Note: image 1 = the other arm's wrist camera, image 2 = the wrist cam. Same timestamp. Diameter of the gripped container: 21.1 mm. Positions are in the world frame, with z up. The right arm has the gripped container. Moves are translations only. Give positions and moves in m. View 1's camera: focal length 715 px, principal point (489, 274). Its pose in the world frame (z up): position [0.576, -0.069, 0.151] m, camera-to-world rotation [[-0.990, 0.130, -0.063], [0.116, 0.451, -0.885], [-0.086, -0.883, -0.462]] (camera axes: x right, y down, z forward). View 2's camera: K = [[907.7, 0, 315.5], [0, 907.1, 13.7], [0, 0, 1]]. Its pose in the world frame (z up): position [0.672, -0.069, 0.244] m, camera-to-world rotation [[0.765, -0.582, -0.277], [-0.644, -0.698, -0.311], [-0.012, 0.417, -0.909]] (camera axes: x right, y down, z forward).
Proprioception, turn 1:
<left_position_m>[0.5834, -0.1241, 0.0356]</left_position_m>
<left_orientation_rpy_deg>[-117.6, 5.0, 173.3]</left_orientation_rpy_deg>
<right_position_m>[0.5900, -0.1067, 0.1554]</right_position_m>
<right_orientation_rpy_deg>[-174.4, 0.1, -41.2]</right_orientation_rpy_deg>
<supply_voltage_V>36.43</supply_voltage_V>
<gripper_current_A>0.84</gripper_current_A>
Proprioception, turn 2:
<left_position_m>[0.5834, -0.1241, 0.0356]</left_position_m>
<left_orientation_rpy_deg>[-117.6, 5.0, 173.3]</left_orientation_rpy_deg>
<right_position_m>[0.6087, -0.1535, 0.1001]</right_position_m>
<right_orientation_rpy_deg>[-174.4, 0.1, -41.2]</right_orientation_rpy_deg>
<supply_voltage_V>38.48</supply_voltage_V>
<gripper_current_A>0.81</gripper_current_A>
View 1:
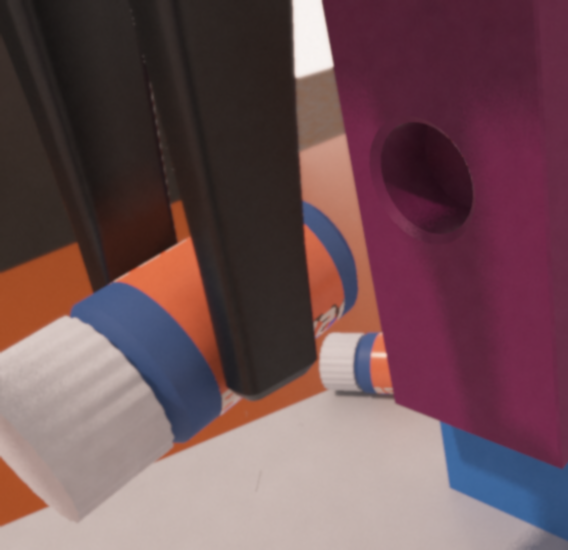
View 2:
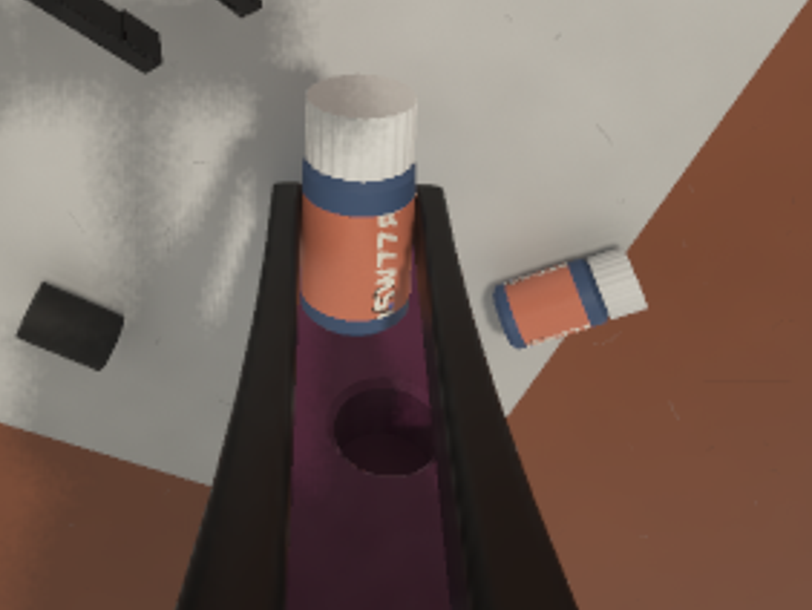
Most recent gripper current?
0.81 A
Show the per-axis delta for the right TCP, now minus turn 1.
[0.0187, -0.0468, -0.0553]
